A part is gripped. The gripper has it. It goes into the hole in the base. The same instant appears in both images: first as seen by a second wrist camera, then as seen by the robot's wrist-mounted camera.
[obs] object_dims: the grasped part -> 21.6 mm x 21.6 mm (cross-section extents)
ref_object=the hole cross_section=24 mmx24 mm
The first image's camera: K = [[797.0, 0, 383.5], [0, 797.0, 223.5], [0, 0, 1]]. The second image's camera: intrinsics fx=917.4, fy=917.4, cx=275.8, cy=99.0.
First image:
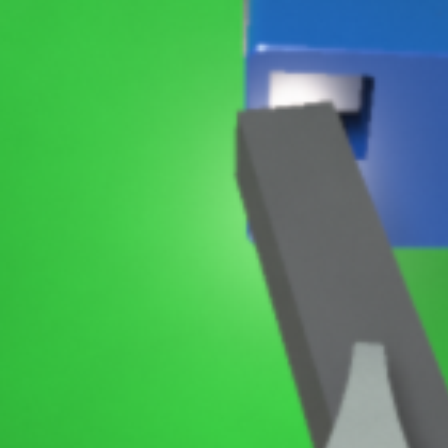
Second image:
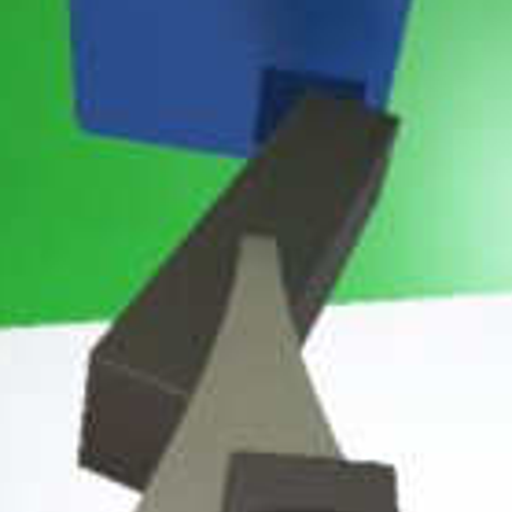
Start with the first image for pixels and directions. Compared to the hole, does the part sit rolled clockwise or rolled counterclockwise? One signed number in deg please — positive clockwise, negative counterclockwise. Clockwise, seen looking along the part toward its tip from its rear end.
1.1
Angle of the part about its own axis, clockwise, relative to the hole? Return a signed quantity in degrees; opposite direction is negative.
1.1
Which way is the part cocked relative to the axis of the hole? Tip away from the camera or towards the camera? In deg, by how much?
Towards, 14.6°
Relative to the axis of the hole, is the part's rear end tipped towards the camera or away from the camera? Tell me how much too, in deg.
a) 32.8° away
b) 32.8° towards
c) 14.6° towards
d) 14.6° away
d
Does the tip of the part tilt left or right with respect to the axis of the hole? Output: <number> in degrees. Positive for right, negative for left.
-13.1
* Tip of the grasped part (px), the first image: (281, 137)
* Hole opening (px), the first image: (321, 118)
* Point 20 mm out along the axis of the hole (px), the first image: (325, 167)
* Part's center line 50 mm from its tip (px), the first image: (344, 321)
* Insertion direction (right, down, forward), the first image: [-0.10, -0.64, 0.76]
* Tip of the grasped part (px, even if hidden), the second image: (345, 143)
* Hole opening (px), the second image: (307, 113)
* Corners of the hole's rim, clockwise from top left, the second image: (261, 65), (366, 81), (350, 159), (252, 143)
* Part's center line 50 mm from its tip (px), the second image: (270, 258)
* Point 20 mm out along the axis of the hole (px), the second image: (298, 172)
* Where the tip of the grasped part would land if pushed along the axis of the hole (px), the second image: (348, 119)
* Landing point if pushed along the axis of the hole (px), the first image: (281, 117)
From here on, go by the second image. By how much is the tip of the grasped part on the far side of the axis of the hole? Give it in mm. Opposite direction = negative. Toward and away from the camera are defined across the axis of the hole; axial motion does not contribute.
0.2
